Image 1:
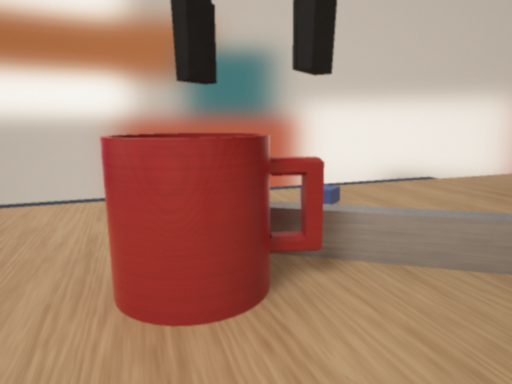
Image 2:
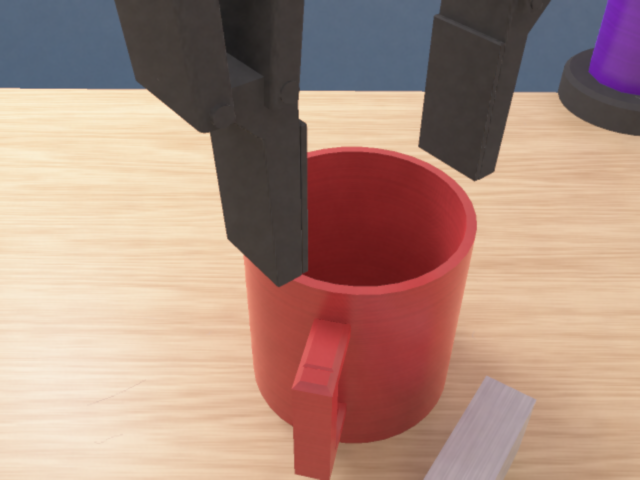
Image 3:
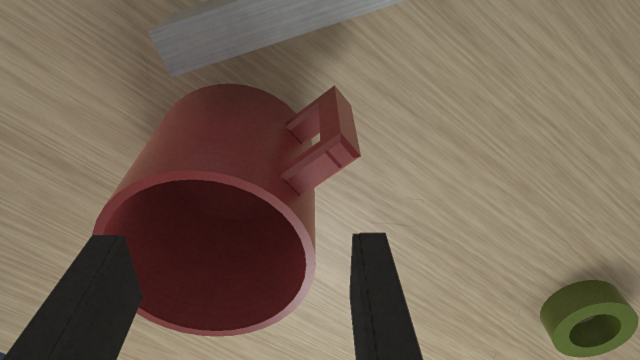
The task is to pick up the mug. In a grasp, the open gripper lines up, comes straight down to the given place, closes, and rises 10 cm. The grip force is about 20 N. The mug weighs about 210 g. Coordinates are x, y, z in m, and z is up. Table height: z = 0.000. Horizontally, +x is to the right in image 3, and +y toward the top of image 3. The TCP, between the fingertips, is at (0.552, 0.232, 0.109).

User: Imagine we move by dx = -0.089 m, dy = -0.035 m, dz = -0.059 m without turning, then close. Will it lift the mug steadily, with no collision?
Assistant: No.

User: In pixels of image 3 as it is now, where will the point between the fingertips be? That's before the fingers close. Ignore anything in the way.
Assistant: (65, 233)

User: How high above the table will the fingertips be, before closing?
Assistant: 0.050 m

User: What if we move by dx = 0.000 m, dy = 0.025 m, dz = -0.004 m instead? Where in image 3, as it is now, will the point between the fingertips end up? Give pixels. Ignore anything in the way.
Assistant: (236, 186)

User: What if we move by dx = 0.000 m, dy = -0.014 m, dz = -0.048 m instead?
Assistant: (261, 207)
